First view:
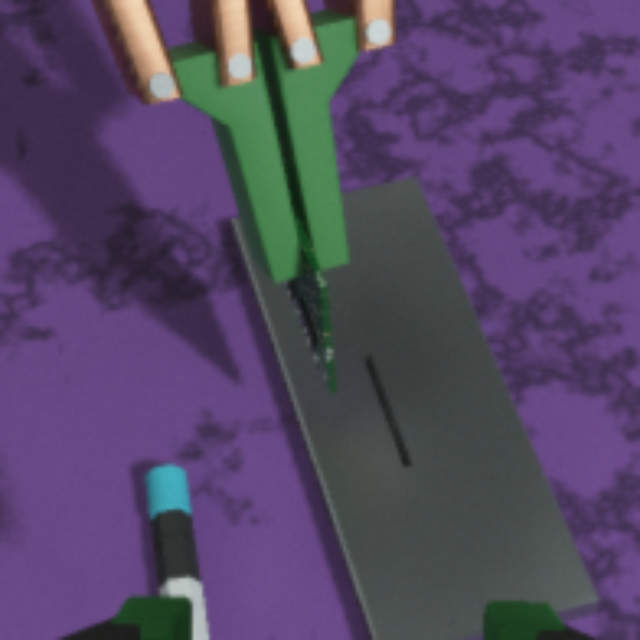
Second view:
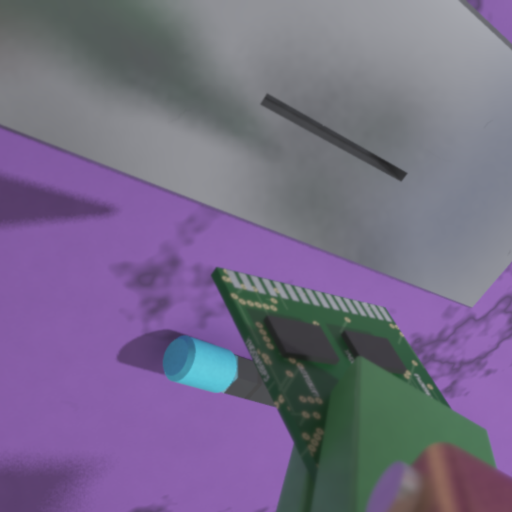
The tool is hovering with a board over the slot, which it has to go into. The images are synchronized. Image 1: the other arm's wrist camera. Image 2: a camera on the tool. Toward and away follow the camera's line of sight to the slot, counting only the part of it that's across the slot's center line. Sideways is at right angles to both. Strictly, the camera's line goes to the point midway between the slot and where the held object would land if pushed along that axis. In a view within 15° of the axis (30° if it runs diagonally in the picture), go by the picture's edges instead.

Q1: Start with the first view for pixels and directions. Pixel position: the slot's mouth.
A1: [387, 409]
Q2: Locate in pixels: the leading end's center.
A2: [309, 335]
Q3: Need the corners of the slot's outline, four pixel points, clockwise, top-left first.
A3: [362, 356], [370, 354], [412, 465], [404, 467]
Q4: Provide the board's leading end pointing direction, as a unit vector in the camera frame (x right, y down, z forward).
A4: [0.05, 0.43, 0.90]
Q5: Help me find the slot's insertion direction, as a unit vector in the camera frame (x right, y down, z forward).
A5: [0.01, 0.48, 0.88]
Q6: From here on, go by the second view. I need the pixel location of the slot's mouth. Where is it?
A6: [341, 142]
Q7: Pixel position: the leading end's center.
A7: [307, 292]
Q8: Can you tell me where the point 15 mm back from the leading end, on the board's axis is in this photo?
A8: [348, 362]
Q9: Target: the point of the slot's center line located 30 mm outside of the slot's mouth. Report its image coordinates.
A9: [423, 243]
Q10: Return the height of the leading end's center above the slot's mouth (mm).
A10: 25.6 mm
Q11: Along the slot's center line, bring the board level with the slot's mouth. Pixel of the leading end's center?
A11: [249, 199]
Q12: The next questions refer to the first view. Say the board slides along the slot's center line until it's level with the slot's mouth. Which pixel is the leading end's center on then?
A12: [311, 396]
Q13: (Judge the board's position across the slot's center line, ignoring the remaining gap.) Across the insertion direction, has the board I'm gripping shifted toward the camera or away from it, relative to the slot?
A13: It has shifted away from the camera.
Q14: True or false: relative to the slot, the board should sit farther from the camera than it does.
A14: False
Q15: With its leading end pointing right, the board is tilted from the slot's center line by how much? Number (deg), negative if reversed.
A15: +2
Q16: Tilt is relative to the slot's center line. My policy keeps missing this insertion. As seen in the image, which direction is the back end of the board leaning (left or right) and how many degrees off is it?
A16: Left, 2 degrees
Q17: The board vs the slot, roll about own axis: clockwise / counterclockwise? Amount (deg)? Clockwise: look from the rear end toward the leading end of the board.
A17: Counterclockwise, 3 deg
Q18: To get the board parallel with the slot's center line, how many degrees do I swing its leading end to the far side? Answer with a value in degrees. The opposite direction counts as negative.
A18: -3
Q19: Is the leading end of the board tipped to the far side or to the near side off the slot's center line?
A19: Far side
